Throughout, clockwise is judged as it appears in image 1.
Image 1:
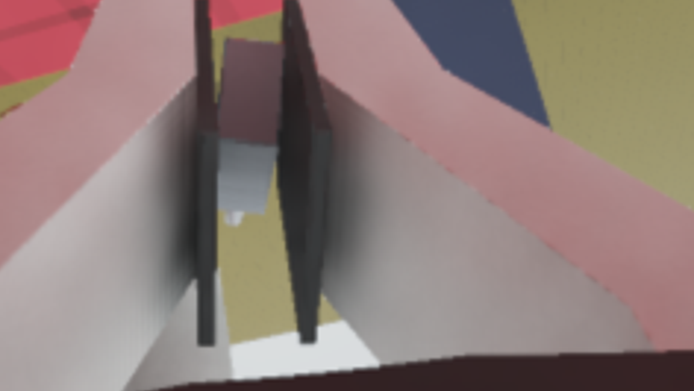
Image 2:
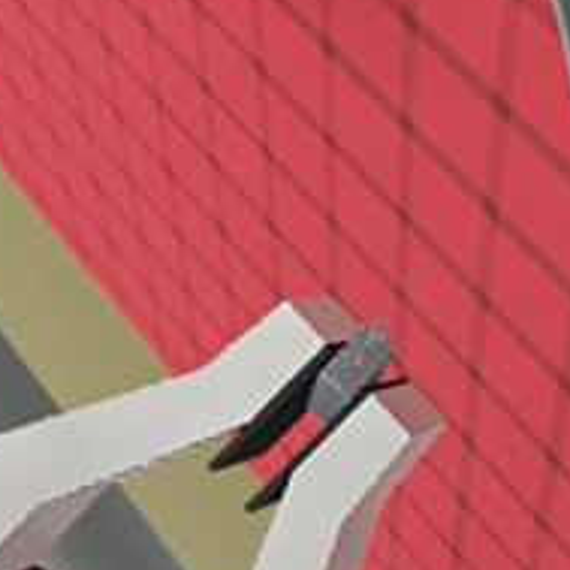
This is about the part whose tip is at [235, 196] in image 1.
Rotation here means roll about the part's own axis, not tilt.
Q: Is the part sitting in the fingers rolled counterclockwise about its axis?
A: No
